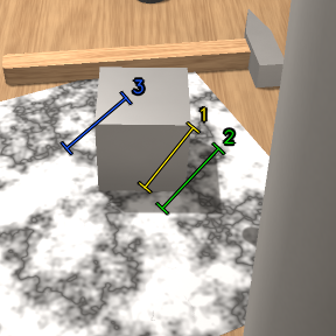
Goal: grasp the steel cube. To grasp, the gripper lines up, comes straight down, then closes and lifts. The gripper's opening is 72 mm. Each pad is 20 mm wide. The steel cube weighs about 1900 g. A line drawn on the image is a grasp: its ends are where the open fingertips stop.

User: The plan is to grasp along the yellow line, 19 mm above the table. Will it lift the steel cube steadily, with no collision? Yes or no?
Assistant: No
